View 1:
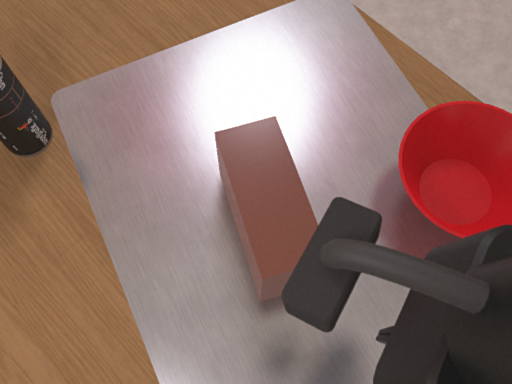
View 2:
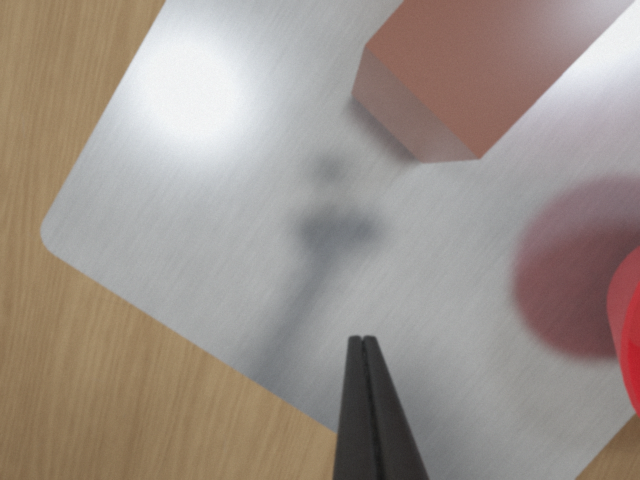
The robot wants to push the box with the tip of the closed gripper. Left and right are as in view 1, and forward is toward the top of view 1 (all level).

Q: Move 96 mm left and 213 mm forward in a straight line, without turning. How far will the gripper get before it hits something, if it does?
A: All the way
